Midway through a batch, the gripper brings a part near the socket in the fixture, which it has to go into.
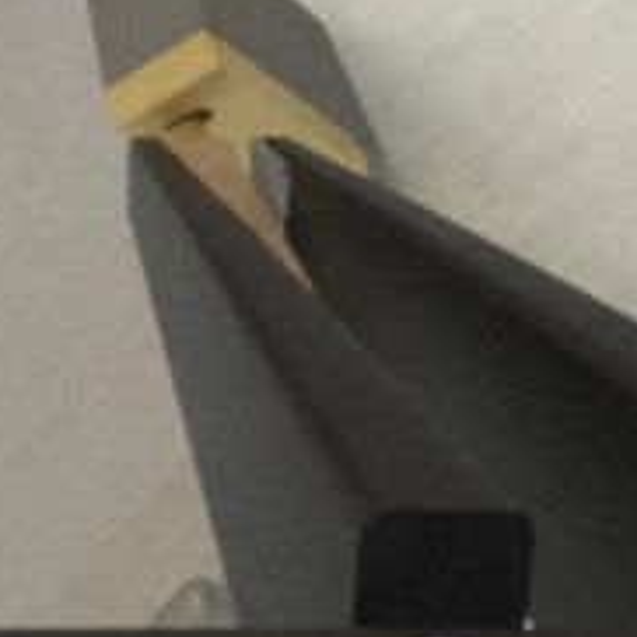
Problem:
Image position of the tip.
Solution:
(179, 133)

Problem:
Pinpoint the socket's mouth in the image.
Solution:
(188, 123)

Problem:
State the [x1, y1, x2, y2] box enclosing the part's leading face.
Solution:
[155, 119, 203, 148]

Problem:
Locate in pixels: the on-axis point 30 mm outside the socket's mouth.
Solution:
(227, 266)

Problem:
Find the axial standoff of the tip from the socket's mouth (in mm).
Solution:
2.2 mm

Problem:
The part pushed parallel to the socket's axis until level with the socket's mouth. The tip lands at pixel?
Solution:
(176, 124)

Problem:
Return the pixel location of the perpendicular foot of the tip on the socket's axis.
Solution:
(191, 132)

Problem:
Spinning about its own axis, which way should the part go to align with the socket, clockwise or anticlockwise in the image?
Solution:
It should go anticlockwise.

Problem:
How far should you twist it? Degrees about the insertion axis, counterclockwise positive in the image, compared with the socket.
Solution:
+22

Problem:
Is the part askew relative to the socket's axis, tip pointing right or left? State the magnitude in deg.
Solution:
left, 11 deg

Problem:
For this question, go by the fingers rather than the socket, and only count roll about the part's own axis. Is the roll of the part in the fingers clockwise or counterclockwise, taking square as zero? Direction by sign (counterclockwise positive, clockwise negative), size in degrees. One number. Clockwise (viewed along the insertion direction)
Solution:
26

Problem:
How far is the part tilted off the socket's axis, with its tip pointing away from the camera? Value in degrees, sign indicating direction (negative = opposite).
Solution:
7
